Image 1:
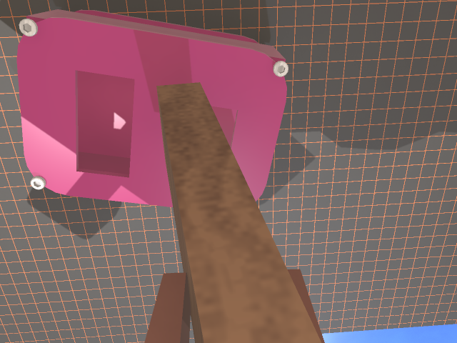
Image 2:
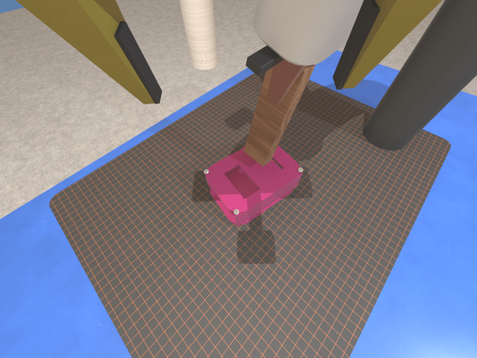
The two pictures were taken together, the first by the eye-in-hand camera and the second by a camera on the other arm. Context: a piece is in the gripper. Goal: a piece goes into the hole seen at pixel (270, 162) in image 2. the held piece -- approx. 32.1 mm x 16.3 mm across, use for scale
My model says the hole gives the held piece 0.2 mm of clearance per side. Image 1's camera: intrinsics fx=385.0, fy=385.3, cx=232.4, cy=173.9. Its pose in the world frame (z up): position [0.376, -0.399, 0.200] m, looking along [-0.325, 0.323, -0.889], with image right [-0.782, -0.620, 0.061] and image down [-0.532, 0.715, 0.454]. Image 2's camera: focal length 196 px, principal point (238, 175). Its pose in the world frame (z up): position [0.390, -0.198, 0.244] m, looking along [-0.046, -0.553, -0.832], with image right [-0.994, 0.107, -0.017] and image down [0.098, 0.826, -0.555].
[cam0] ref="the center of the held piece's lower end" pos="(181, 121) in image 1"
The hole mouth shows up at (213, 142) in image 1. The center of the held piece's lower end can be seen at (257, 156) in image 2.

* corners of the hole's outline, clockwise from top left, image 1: (199, 104), (238, 110), (225, 176), (190, 172)
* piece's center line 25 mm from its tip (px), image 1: (189, 152)
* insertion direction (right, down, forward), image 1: [-0.06, -0.45, 0.89]
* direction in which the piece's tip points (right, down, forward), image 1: [-0.23, -0.53, 0.82]
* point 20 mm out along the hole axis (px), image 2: (272, 152)
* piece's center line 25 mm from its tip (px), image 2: (262, 141)
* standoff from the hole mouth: 12.0 mm
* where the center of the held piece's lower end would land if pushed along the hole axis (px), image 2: (256, 162)
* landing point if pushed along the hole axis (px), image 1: (183, 112)
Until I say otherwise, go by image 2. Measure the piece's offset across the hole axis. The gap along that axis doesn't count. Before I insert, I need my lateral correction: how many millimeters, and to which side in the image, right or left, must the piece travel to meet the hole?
18.6 mm, right
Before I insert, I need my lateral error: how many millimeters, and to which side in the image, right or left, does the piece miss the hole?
18.6 mm, left
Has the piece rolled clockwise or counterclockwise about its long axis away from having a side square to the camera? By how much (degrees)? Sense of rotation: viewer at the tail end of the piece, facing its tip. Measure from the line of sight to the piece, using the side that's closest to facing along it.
clockwise, 26°
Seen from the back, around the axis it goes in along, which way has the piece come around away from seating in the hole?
Counterclockwise
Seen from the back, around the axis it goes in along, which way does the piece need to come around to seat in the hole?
Clockwise
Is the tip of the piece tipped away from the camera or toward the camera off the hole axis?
toward
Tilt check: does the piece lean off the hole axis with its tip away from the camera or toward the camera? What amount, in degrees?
toward, 5°
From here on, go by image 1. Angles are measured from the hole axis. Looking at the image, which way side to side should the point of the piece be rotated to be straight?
Right
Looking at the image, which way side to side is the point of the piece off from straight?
Left
